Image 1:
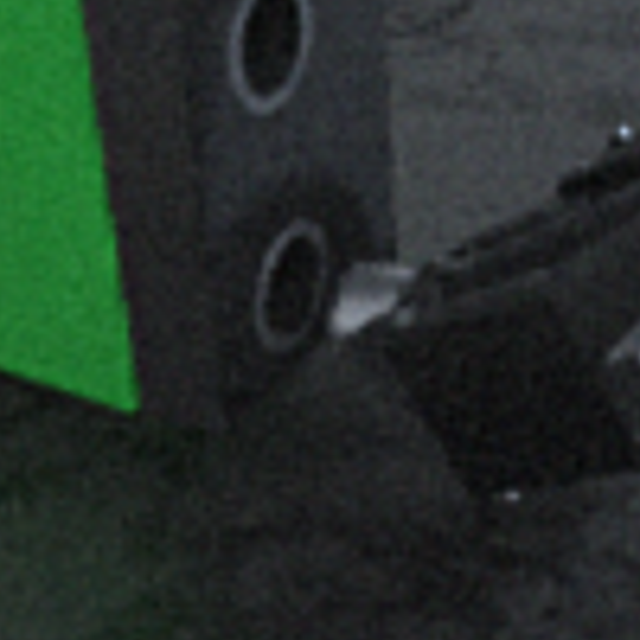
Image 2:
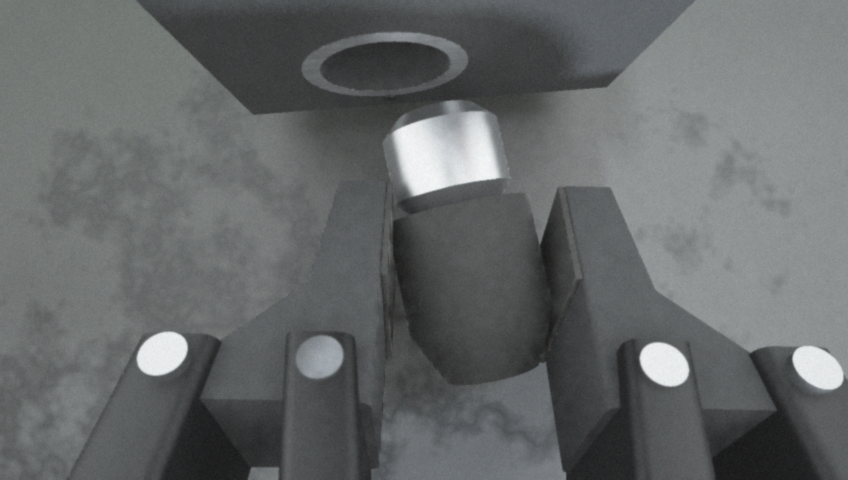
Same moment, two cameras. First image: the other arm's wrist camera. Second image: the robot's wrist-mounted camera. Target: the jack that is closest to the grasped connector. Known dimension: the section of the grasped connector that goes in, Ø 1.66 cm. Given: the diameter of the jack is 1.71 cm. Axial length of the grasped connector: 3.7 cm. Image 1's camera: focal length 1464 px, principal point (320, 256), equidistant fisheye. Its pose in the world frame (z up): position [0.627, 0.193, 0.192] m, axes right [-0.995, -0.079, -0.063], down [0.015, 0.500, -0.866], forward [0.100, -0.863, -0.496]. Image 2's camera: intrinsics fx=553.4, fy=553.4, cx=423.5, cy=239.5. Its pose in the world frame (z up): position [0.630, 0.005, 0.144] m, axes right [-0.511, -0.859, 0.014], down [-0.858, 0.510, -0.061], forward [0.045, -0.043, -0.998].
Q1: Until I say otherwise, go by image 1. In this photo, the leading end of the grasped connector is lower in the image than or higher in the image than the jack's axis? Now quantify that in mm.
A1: 1.6 mm lower
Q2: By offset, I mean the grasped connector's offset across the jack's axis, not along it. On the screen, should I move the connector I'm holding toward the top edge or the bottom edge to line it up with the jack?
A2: top
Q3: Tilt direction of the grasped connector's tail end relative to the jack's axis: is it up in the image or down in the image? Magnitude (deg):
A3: 4° up
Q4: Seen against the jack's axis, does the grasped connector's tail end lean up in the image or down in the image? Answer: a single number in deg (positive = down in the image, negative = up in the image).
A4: -4
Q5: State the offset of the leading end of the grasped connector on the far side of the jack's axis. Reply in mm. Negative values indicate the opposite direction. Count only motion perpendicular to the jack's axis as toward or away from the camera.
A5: 9.1
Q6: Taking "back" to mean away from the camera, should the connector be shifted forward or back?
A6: forward
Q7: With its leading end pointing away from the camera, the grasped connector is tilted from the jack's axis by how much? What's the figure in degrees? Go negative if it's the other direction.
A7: -6
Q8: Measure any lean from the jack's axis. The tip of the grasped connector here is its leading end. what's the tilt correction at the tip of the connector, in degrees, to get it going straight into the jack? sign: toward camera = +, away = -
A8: -6°
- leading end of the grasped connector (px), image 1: (340, 309)
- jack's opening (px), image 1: (292, 286)
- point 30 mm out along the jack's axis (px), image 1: (462, 329)
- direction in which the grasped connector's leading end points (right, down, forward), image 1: [-0.92, -0.14, 0.37]
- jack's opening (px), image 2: (385, 68)
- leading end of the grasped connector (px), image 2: (435, 115)
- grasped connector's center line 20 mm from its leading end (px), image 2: (466, 252)
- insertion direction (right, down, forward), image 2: [-0.08, -0.99, 0.06]
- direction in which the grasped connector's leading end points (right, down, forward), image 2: [-0.21, -0.98, 0.06]
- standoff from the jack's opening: 4.8 mm
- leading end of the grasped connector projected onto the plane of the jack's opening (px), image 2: (433, 82)
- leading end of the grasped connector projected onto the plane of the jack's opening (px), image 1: (315, 302)
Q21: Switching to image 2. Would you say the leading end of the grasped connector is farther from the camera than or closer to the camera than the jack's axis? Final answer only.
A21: farther
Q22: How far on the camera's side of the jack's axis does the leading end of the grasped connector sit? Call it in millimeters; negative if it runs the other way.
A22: -6.7
